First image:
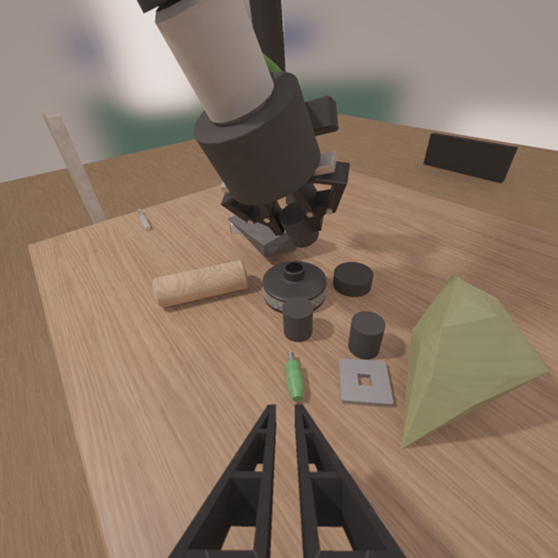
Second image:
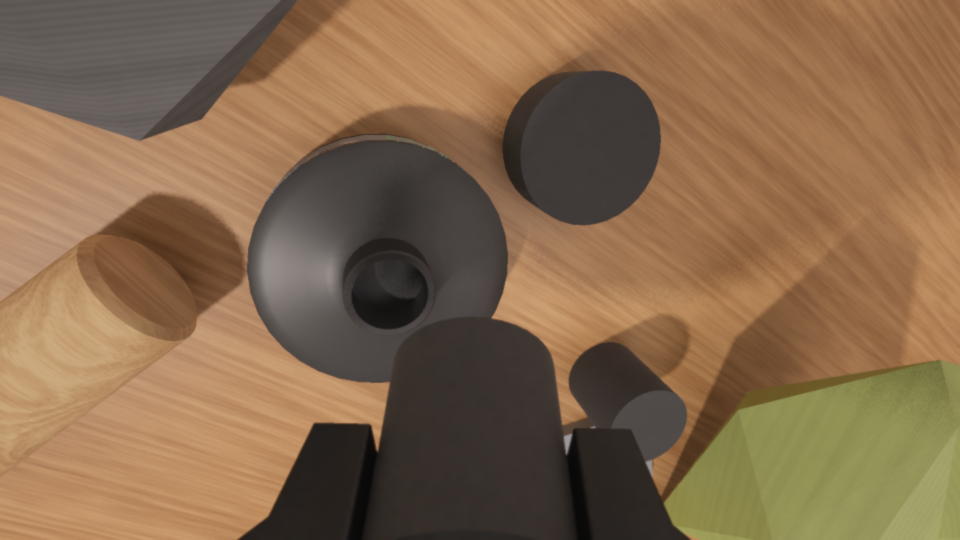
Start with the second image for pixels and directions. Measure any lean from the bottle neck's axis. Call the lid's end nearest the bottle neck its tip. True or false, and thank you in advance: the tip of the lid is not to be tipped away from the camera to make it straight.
False
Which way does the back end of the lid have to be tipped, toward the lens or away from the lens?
Toward the lens
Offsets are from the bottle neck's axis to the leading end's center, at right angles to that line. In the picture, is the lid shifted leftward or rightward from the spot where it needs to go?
It's shifted rightward.
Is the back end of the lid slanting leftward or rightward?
It slants leftward.
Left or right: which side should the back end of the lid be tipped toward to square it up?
Right
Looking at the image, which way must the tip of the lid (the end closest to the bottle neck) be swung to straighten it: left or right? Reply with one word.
left
